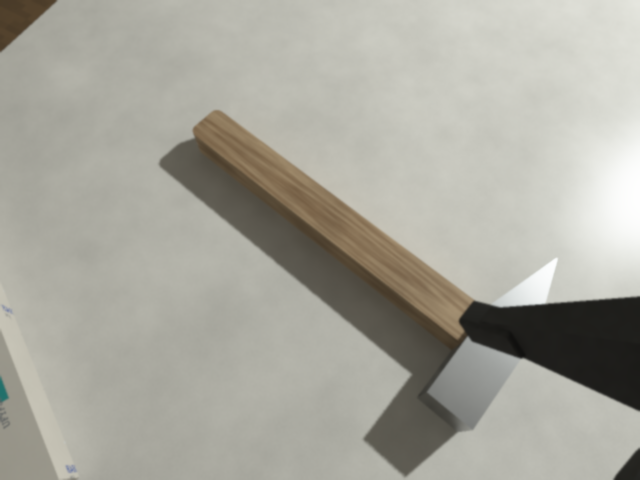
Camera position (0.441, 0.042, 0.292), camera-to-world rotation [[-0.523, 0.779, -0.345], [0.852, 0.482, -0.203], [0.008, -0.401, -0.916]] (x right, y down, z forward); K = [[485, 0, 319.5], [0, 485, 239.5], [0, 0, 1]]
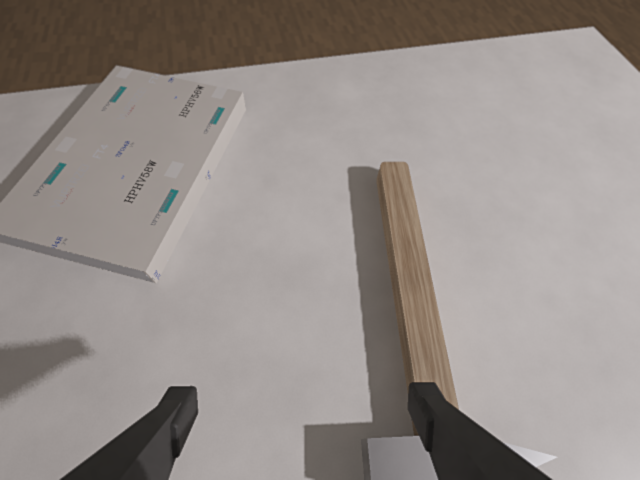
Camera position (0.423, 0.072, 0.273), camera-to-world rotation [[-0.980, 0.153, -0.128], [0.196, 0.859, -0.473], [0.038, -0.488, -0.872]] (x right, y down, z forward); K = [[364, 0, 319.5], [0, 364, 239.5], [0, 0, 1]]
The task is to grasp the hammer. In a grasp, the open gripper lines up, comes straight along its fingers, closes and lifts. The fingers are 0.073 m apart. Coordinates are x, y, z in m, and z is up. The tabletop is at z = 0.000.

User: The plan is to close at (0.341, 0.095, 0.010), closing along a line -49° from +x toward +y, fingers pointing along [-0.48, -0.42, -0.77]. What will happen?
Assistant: A finger hits the hammer on the way in.
